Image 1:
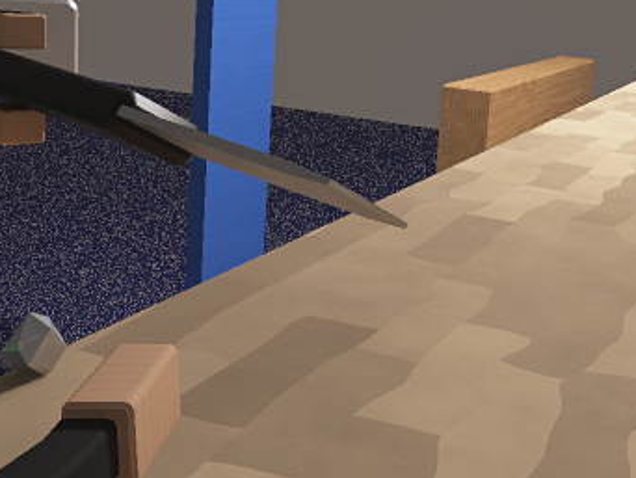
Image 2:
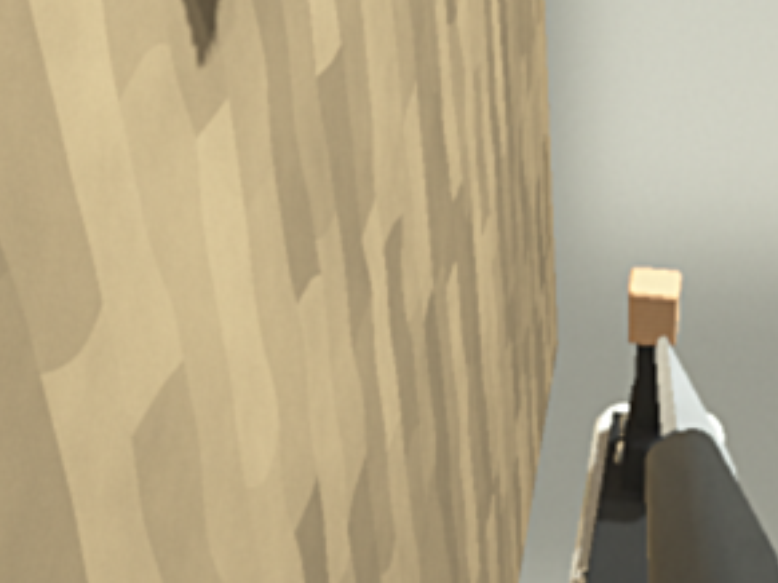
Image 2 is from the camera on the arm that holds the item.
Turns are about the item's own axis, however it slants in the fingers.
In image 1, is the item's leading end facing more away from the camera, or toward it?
Toward
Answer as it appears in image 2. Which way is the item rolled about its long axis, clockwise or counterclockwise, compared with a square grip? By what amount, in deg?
Counterclockwise, 27°
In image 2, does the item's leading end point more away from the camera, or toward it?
Away
